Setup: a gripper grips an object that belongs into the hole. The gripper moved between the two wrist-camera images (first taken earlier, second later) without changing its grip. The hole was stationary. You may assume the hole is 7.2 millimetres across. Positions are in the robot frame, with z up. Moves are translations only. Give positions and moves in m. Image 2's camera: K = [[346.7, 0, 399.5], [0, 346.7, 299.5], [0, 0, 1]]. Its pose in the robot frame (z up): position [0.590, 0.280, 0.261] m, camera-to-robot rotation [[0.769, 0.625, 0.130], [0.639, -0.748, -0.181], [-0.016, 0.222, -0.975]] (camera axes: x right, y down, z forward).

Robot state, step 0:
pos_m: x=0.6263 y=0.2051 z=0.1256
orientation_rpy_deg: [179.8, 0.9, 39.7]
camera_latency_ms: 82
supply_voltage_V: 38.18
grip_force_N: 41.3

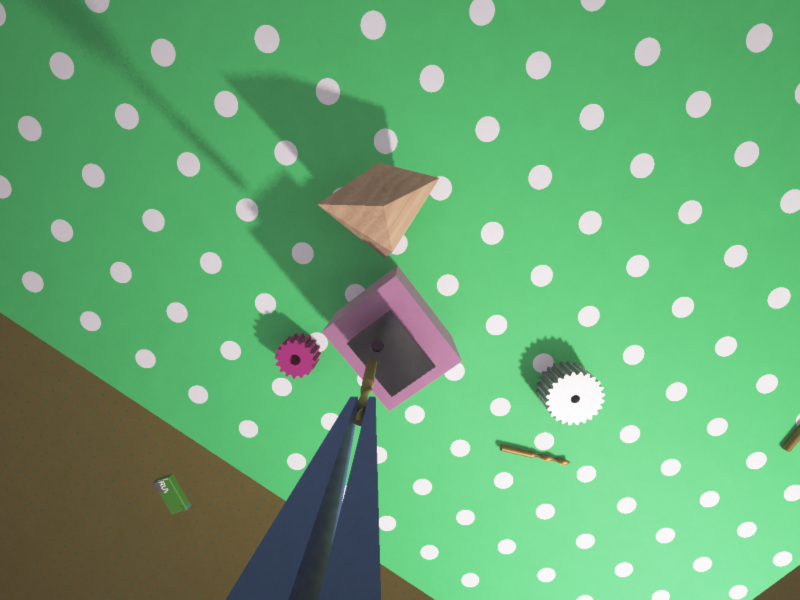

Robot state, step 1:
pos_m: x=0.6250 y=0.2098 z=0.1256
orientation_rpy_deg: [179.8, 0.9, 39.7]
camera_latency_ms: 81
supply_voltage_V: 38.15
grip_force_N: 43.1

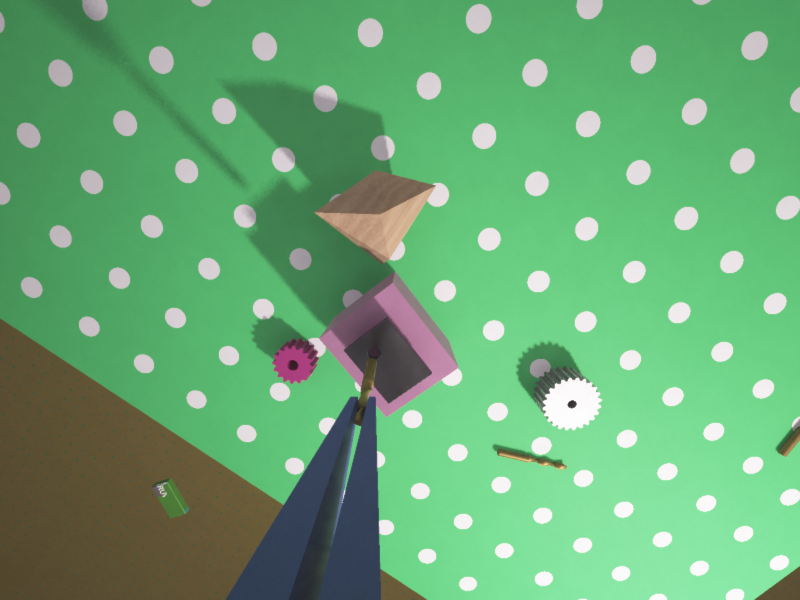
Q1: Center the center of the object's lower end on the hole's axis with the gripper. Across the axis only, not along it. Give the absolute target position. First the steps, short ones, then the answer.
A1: Now at x=0.6250 y=0.2098 z=0.1256
Move by x=-0.0001 y=-0.0001 z=0.0000
x: 0.6250 - 0.0001 = 0.6249
y: 0.2098 - 0.0001 = 0.2097
z: 0.1256 + 0.0000 = 0.1256
So: x=0.6249 y=0.2097 z=0.1256
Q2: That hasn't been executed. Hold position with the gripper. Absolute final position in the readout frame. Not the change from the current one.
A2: x=0.6250 y=0.2098 z=0.1256
